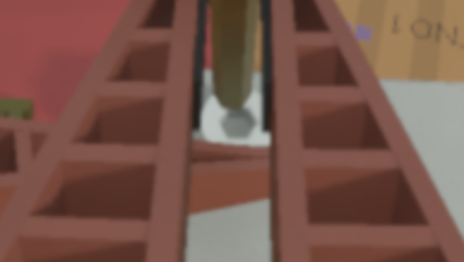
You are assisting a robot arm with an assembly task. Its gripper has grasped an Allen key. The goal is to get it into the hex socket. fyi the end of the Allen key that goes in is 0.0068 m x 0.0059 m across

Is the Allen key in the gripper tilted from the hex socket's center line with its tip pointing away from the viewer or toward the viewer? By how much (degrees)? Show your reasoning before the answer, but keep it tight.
If it were straight, the Allen key would be seen about 19° from end-on
It's seen about 18° from end-on
Its back end leans 19 - 18 = 1° toward the viewer, so its tip points away from the viewer
Final answer: 1 degree away
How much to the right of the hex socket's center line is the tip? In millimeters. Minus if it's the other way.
-1.7
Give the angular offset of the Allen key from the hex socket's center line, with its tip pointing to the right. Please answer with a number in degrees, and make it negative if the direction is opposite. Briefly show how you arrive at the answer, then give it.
Tip at [232, 94]
30 mm back along its center line: [233, 31]
If it were straight, that would be at [241, 29]
The difference has a component of 7.1 px to the left
At about 6.78 px/mm, that's 7.1 / 6.78 = 1.0 mm
Its back end leans asin(1.0 / 30) = 2° that way, so its tip points to the right
Final answer: 2
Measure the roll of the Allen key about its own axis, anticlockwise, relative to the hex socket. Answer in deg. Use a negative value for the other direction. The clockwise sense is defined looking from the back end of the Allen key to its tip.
1
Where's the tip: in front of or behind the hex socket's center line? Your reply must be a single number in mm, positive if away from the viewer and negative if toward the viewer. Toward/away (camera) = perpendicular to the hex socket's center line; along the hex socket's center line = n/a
-4.4
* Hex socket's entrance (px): [237, 121]
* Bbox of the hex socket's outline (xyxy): [219, 105, 255, 138]
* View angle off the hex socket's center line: 17 degrees
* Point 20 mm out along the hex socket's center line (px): [242, 89]
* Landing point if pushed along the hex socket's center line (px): [225, 141]
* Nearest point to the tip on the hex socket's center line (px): [245, 72]
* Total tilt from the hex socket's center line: 2 degrees
